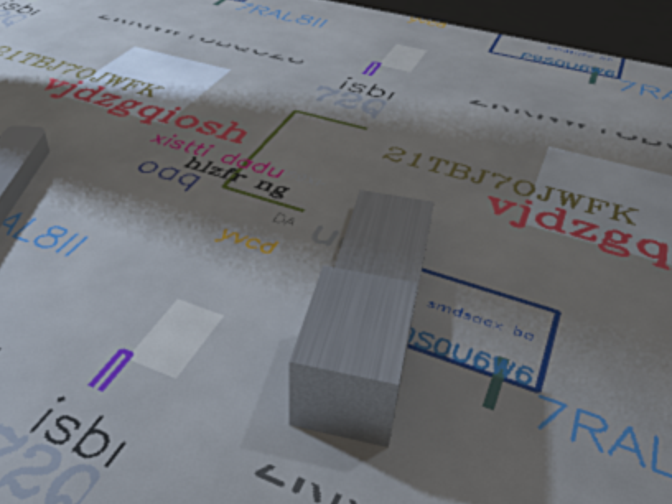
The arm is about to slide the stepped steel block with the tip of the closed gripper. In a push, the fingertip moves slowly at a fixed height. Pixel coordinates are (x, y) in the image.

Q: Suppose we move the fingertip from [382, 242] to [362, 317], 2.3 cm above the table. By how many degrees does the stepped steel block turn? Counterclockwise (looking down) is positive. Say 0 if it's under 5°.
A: 0
